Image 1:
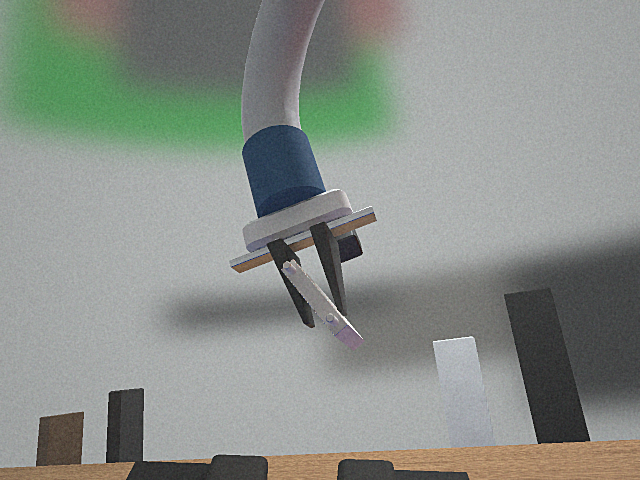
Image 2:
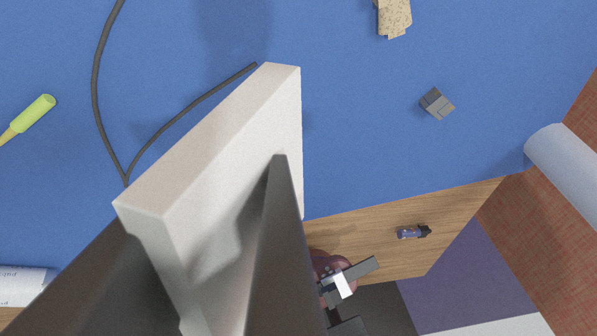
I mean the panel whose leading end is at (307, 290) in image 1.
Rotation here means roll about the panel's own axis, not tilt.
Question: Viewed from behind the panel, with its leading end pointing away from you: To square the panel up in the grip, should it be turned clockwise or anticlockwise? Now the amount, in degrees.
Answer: anticlockwise, 22°
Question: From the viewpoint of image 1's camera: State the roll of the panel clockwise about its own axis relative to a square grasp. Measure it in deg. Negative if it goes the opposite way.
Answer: -22
